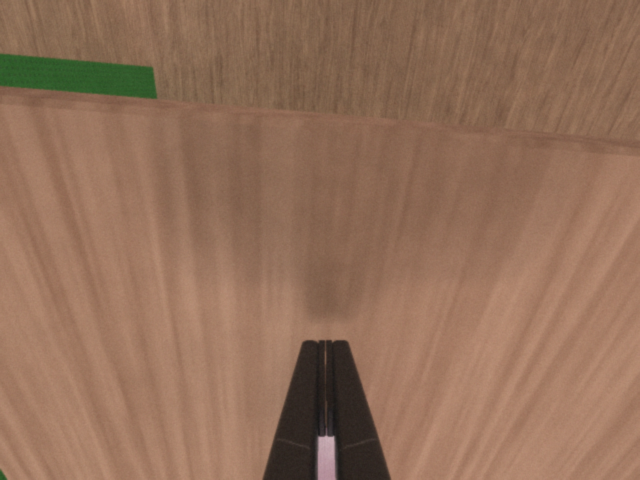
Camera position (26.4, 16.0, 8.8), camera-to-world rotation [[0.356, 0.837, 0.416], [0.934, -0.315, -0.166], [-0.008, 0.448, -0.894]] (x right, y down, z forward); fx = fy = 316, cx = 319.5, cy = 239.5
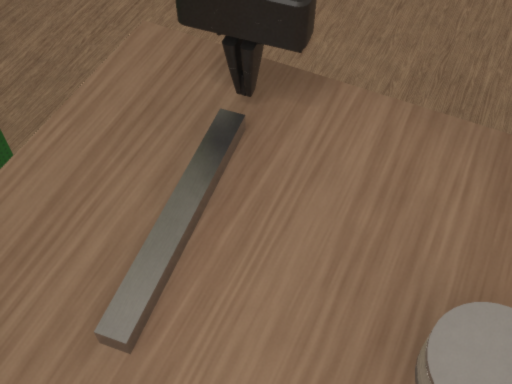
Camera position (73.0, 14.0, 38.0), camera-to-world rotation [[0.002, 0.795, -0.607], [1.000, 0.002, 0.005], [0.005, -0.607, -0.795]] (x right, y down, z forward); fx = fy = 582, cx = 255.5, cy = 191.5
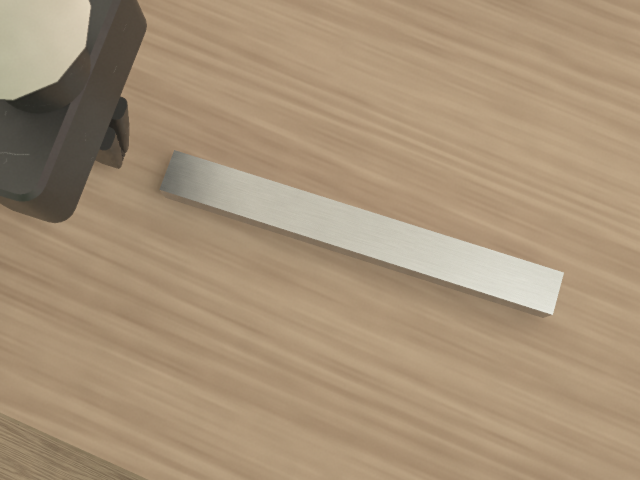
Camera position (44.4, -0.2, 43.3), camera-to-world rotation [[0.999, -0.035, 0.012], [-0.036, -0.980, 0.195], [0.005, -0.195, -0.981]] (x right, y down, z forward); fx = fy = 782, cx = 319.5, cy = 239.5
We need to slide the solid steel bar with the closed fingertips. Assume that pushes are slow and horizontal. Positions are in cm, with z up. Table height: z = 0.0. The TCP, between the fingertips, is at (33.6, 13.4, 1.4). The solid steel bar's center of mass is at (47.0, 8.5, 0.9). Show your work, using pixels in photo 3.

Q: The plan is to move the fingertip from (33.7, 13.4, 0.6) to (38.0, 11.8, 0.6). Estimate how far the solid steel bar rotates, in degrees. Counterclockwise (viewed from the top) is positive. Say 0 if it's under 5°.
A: Center of mass: (358, 234)
Path: (119, 159) to (195, 182)
The line of the push goes through the center of mass.
That leaves almost no lever to turn it.
Answer: 0
